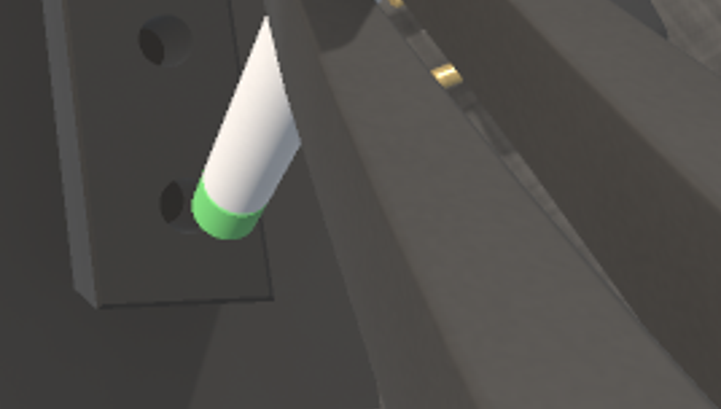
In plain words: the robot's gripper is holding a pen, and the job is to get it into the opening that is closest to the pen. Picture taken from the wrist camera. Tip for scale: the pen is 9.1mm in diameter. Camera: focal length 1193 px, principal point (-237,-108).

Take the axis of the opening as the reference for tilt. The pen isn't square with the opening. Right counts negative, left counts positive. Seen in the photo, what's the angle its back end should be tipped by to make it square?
-3°
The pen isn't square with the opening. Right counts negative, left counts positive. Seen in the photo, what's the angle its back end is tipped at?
3°
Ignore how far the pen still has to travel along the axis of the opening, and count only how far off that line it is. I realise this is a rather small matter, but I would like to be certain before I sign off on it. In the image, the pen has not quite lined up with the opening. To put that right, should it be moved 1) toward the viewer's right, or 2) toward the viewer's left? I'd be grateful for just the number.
1
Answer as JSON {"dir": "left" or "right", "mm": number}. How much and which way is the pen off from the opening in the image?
{"dir": "left", "mm": 5.5}
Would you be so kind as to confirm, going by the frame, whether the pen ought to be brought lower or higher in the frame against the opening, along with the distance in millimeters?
Lower, 1.7 mm
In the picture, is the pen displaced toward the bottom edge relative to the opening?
No
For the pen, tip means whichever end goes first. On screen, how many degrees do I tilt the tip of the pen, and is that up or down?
21°, up
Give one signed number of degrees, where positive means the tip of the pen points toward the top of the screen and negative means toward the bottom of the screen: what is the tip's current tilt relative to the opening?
-21
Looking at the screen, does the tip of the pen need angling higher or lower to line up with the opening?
Higher
